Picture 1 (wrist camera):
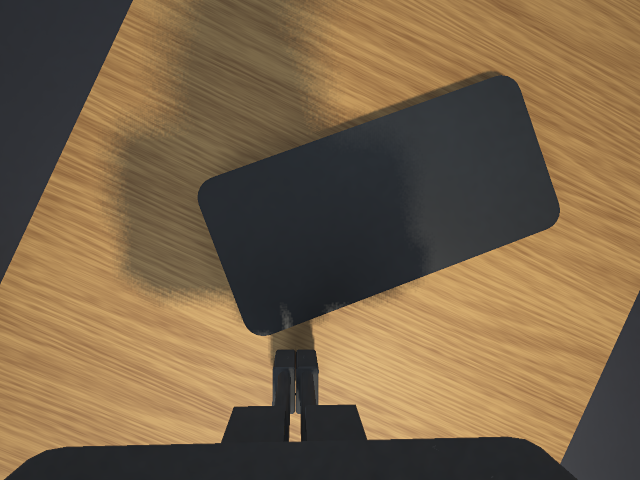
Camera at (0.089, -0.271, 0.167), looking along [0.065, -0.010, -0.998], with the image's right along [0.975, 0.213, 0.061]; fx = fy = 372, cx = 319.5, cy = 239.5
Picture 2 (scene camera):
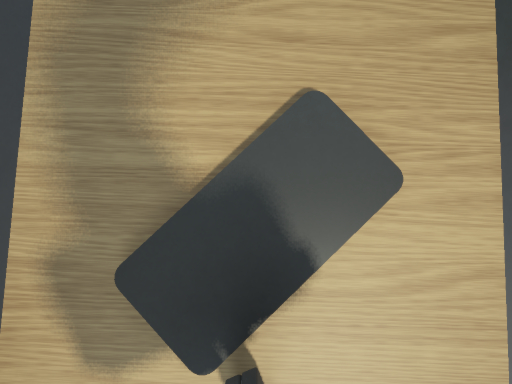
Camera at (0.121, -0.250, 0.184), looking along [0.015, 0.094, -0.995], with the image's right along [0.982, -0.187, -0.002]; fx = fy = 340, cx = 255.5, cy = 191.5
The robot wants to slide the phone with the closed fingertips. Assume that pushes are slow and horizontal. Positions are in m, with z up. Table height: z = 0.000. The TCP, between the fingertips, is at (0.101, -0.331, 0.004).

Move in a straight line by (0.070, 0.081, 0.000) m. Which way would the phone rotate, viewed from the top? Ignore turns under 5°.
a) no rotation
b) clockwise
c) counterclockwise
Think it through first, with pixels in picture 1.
The push goes from (295, 369) to (485, 223).
In picture 1, it goes mostly right.
The center of mass is at (381, 204).
The push's line passes below the center of mass.
Pushing right, below the center of mass, turns it counterclockwise.
Answer: c

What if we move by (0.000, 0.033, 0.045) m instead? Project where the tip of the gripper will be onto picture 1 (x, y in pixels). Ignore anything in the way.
(316, 321)

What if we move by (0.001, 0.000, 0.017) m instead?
(298, 386)

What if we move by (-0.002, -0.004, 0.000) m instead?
(288, 377)

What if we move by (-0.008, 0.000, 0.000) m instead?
(277, 366)

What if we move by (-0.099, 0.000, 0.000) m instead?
(65, 325)
